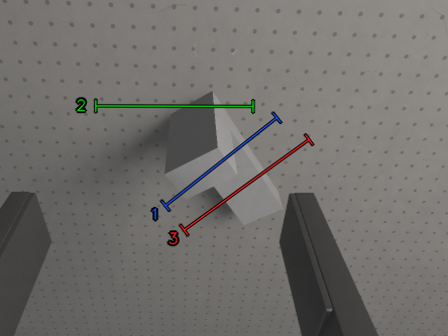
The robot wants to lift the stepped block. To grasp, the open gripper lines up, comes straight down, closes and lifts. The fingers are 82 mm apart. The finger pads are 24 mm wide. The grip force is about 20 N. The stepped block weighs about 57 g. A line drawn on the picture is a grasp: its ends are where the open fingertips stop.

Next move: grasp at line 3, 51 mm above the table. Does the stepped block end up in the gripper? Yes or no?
No
